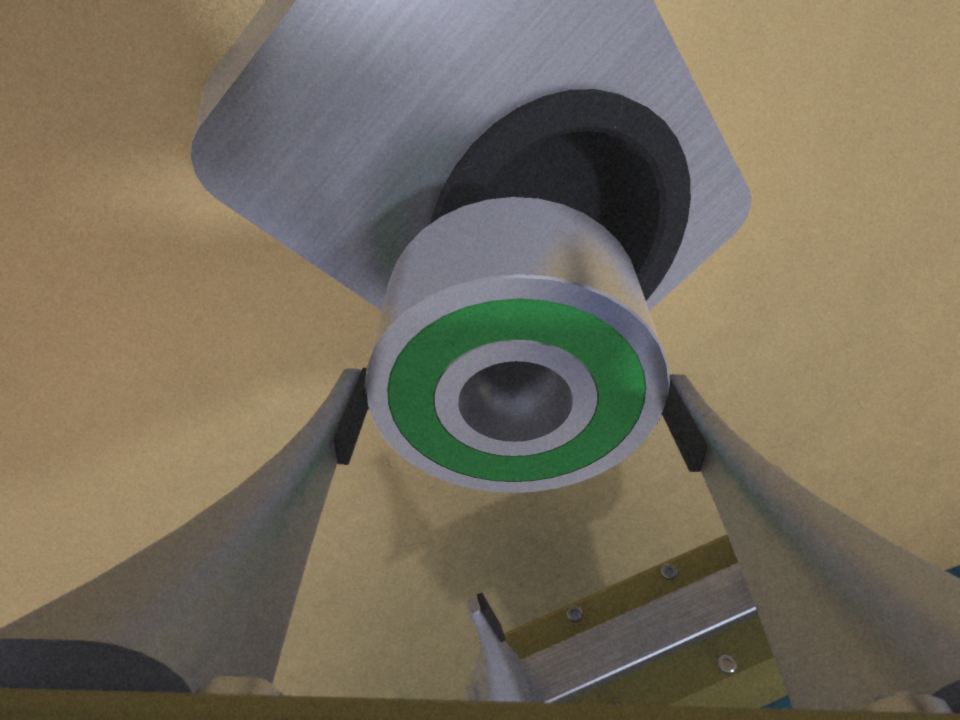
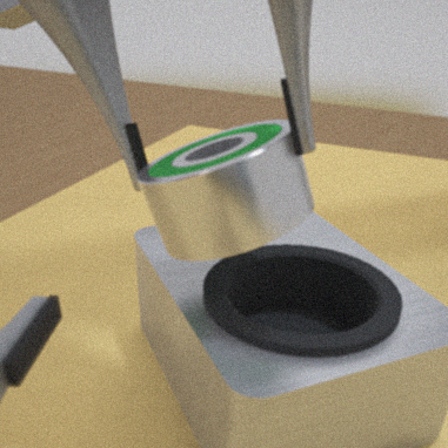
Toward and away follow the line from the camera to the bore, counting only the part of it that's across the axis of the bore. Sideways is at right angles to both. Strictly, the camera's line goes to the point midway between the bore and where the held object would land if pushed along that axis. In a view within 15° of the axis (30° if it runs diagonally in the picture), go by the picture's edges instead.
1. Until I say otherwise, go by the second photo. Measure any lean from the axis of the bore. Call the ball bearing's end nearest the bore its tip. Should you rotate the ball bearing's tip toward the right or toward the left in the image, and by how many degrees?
Toward the left, 20.2°
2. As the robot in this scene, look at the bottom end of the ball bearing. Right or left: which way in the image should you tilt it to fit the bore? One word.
left
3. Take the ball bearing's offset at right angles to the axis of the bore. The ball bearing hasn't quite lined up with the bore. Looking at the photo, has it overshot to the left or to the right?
It has overshot to the left.
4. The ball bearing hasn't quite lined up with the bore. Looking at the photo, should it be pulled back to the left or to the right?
It should be pulled back to the right.
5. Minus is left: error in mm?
-19.7 mm
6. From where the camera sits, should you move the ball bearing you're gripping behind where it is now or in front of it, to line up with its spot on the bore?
In front
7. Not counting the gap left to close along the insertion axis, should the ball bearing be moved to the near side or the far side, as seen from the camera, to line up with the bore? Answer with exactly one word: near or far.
near
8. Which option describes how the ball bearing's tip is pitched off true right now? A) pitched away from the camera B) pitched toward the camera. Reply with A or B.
B
